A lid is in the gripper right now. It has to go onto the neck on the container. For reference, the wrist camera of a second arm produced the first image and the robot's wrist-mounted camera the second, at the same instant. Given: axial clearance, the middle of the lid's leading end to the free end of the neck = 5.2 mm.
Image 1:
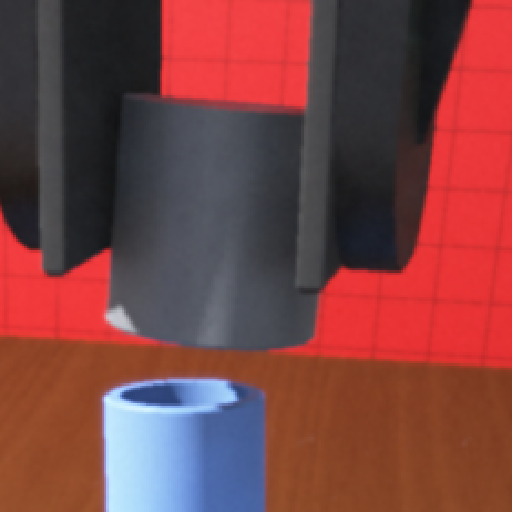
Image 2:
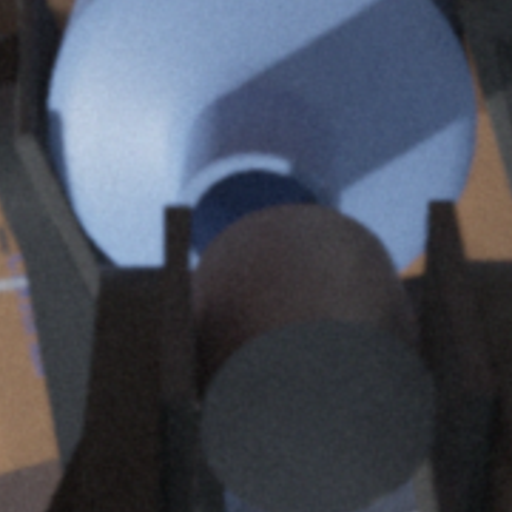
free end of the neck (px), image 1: [184, 393]
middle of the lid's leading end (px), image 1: [209, 329]
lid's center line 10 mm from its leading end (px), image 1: [224, 185]
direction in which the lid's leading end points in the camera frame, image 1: [-0.08, 0.93, 0.35]
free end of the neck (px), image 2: [257, 230]
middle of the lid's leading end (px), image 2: [293, 298]
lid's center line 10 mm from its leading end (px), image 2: [310, 375]
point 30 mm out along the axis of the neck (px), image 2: [245, 473]
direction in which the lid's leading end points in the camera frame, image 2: [-0.09, -0.46, 0.88]
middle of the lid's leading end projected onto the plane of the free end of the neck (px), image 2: [293, 262]
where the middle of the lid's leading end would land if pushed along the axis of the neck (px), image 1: [210, 401]
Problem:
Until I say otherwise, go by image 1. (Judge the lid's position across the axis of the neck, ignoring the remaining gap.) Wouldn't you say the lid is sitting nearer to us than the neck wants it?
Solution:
Yes
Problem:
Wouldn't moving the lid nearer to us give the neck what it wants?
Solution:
No
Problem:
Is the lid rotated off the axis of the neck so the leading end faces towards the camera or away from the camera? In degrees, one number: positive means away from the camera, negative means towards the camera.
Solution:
2
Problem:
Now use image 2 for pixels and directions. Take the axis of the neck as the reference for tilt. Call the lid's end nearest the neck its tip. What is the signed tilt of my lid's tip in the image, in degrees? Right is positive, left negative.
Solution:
-7°
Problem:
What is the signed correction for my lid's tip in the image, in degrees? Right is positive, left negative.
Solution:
7°
